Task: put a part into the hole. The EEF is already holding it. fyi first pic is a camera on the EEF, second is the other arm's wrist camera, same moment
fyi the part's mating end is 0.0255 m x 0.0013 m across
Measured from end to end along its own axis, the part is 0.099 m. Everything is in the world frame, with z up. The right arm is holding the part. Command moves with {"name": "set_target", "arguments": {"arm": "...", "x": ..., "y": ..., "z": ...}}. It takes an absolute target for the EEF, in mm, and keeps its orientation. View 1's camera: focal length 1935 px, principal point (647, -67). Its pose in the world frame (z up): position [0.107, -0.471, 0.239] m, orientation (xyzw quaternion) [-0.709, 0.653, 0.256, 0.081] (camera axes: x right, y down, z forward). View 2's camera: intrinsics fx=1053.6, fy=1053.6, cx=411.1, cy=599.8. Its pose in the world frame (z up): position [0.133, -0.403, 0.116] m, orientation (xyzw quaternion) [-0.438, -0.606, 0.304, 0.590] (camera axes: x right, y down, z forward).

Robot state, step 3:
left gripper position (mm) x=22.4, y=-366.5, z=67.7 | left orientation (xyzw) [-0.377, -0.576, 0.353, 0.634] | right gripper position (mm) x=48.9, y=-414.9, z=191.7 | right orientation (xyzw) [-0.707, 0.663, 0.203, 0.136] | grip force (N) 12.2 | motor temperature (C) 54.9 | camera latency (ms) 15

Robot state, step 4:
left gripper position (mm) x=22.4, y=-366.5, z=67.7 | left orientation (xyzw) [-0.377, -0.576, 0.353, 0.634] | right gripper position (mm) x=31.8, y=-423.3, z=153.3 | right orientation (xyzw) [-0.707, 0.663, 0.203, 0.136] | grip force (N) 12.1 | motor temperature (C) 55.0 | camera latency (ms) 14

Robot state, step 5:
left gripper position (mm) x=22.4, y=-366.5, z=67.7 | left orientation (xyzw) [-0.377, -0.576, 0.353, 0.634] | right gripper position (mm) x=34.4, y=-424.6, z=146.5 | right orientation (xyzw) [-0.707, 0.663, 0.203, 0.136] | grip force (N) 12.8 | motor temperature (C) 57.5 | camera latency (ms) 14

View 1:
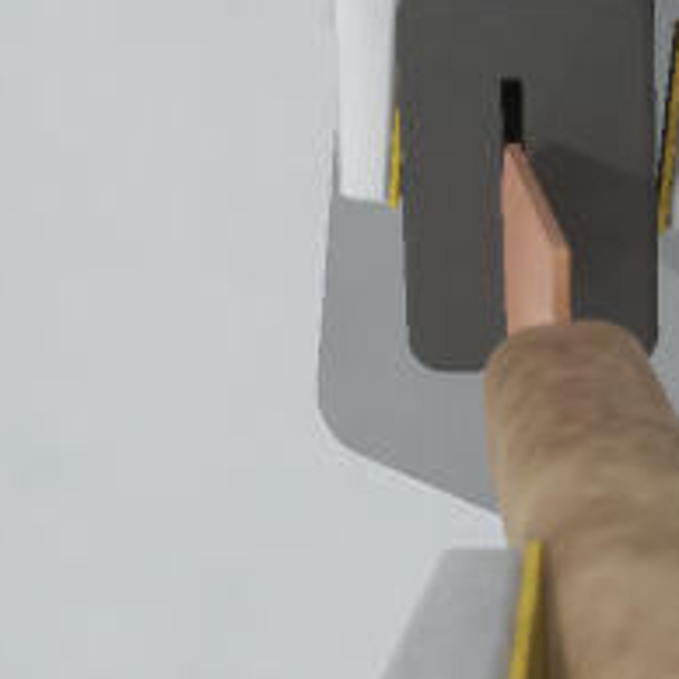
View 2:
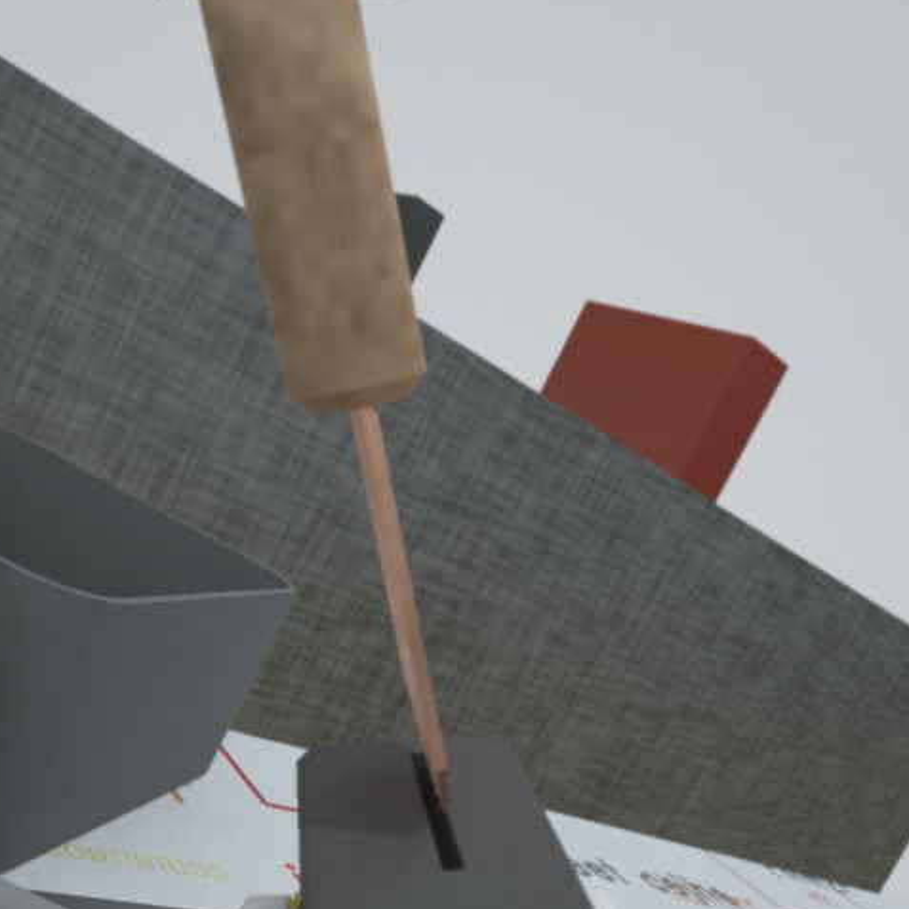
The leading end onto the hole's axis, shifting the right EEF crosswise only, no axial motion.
{"name": "set_target", "arguments": {"arm": "right", "x": 38.6, "y": -425.1, "z": 145.7}}
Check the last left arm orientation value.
[-0.377, -0.576, 0.353, 0.634]
